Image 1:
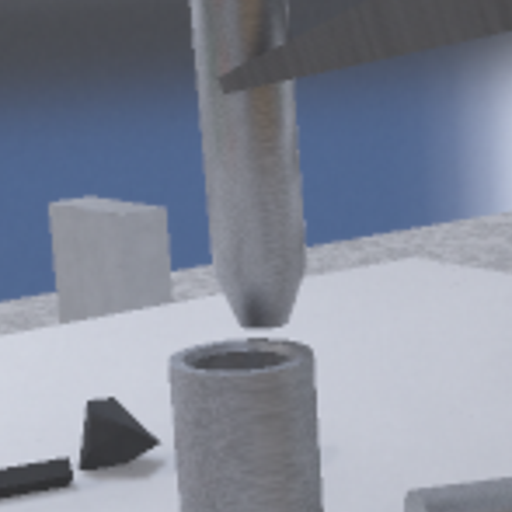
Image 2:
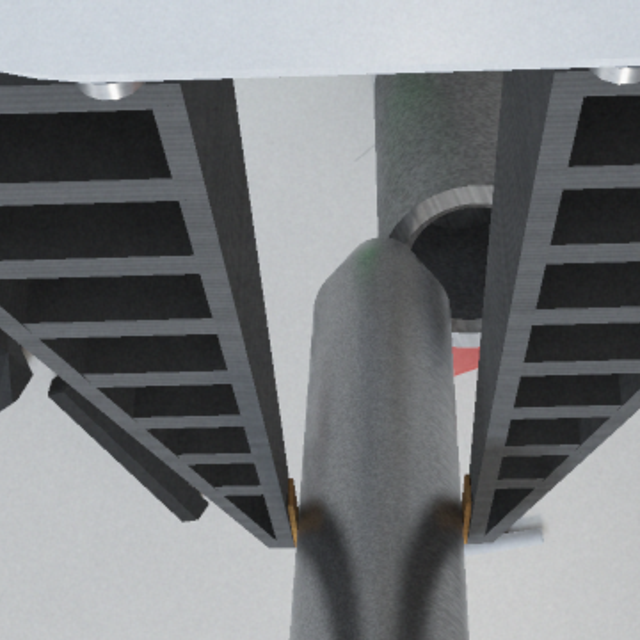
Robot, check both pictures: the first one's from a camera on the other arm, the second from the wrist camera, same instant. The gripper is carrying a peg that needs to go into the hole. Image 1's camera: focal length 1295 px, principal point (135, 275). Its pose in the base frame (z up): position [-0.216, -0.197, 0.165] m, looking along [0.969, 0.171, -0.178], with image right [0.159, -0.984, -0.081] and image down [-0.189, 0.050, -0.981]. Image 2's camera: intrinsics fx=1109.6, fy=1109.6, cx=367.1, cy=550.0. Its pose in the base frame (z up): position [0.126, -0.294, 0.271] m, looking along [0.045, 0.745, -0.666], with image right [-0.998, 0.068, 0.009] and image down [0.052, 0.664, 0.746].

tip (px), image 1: (264, 324)
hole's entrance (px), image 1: (240, 355)
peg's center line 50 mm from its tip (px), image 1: (249, 141)
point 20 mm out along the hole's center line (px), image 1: (235, 280)
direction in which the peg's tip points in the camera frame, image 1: [0.09, 0.98, 0.15]
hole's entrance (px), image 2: (473, 271)
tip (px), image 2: (382, 266)
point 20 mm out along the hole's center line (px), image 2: (481, 333)
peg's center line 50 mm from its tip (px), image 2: (380, 444)
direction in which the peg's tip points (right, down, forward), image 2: [0.01, -0.76, 0.65]
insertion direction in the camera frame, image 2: [-0.01, -0.75, 0.67]
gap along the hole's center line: 4 mm
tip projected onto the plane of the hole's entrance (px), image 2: (381, 254)
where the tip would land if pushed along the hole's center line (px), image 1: (265, 338)
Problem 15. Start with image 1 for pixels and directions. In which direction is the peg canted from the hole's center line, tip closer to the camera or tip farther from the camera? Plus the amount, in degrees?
closer, 1°
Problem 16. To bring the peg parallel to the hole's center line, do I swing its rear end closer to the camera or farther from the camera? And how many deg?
closer, 1°
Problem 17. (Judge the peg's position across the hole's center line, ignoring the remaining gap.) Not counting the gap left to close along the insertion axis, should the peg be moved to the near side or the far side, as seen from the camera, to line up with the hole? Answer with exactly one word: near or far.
near
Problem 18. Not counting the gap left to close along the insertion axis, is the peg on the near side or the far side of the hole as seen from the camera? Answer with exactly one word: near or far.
far
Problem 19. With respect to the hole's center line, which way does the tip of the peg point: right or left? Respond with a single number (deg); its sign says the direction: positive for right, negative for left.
+1
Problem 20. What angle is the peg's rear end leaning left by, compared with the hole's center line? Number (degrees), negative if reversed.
+1
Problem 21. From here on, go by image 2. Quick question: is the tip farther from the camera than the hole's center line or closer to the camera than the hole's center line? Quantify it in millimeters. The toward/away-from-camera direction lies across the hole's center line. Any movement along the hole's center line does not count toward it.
closer, 6 mm
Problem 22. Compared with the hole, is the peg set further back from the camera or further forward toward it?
Further forward
